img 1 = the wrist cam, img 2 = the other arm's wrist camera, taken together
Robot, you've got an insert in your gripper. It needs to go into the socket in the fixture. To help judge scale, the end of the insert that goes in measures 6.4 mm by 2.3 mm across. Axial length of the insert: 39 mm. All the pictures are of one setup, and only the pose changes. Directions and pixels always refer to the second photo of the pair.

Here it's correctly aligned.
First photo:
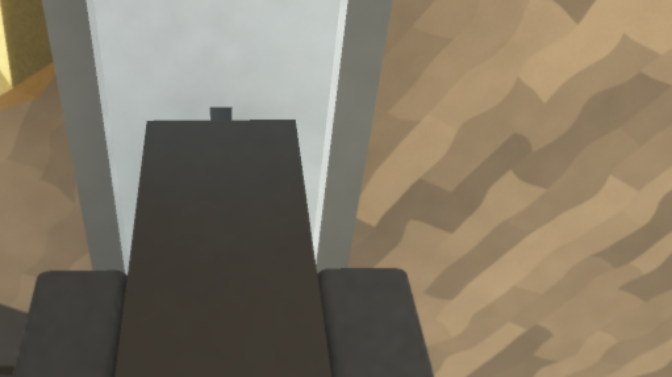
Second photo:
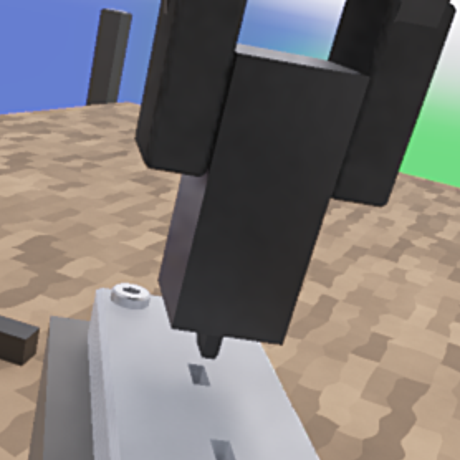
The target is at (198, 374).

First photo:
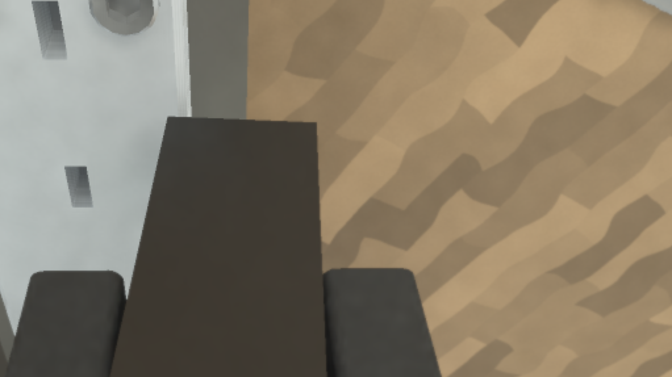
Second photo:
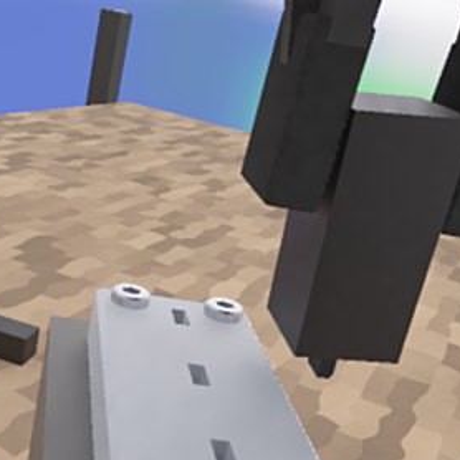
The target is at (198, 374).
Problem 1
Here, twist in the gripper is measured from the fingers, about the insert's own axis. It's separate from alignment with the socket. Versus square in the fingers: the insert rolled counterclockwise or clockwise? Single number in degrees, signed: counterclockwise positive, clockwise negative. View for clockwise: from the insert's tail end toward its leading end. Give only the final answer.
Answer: 0

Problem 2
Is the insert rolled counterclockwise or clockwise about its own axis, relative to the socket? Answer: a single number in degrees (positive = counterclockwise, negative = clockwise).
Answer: 0

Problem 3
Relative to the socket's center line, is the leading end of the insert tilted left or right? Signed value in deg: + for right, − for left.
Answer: +4
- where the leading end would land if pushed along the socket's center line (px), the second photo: (317, 373)

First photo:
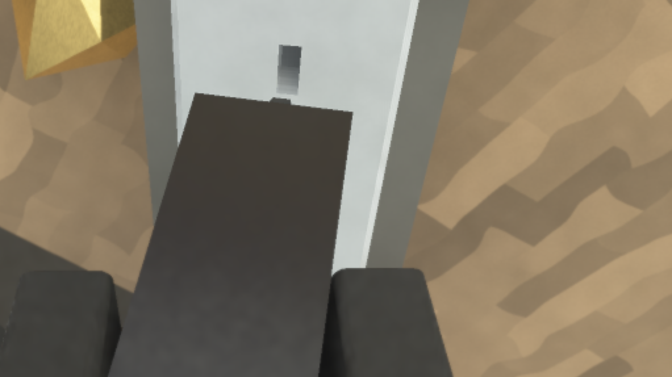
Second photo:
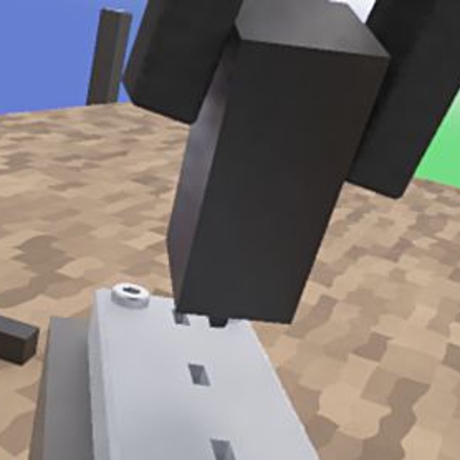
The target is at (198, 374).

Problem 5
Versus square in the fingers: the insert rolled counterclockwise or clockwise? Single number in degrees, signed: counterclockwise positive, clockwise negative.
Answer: +3

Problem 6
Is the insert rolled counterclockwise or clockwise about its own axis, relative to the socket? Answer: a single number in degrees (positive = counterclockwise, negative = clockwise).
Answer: 0
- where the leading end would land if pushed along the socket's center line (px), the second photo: (198, 374)

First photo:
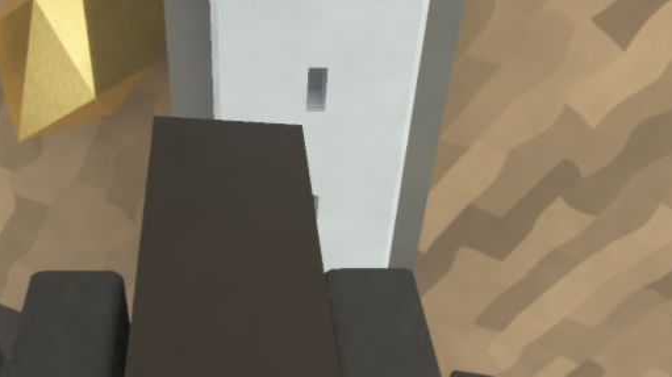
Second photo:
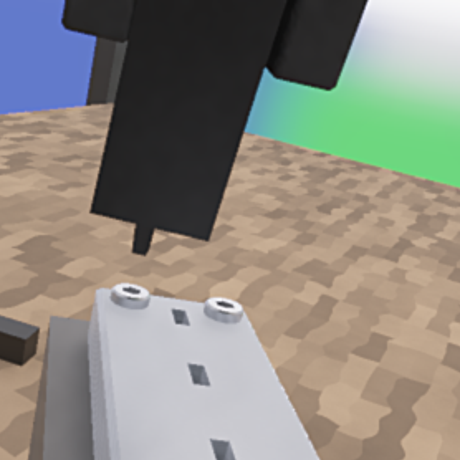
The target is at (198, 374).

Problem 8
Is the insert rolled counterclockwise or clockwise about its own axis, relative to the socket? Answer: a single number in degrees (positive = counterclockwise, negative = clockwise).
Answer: -6

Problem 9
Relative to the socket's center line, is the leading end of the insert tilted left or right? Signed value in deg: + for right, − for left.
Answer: -3
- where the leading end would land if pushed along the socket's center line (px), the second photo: (116, 358)

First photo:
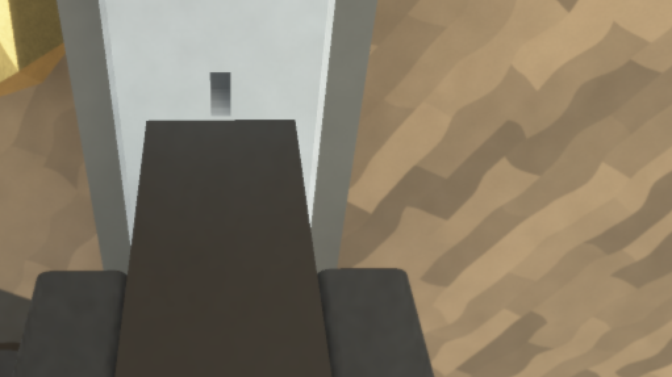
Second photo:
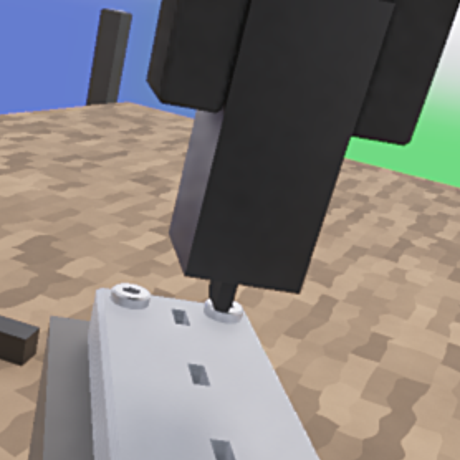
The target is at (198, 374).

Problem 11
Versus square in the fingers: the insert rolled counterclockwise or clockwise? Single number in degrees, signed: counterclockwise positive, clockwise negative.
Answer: 0

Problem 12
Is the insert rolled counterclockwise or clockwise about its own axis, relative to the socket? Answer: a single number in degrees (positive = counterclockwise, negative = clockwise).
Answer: 0

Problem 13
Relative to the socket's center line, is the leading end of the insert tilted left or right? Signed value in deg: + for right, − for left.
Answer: 0
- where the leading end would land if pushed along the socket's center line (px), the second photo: (198, 374)

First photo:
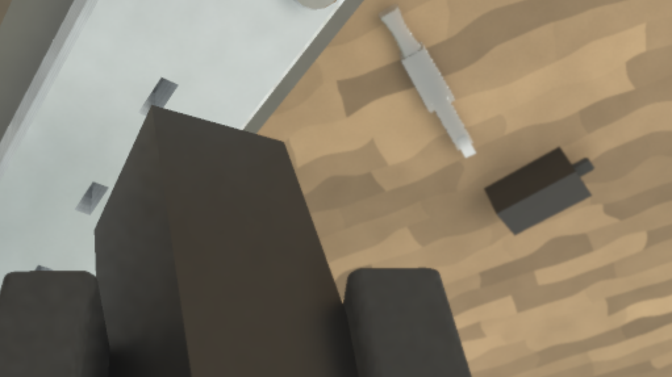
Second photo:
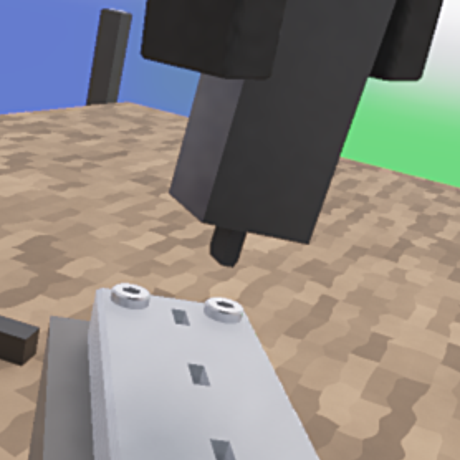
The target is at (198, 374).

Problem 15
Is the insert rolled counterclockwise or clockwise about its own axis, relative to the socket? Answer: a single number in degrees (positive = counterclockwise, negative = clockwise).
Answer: +7

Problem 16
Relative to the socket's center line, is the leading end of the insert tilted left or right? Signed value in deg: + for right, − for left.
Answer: -2
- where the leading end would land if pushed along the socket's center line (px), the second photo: (194, 359)
